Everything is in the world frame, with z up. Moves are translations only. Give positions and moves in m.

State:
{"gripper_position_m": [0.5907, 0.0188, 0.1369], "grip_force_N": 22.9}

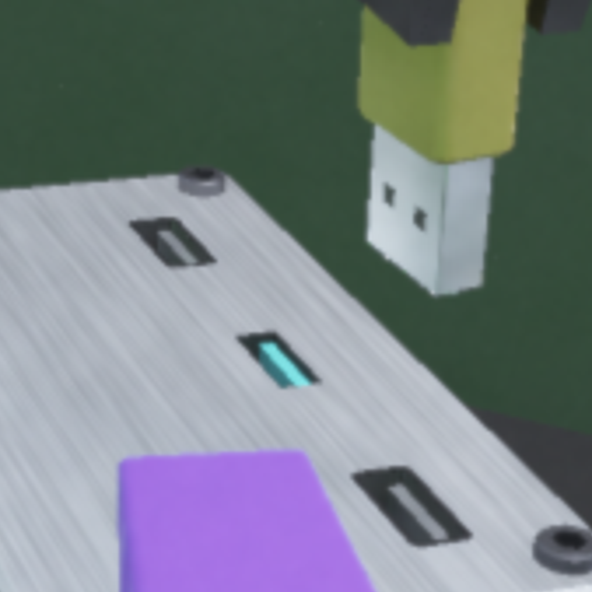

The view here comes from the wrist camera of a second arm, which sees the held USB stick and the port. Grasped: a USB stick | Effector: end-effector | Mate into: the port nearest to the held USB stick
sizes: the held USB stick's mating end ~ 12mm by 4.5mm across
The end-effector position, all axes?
[0.5907, 0.0188, 0.1369]
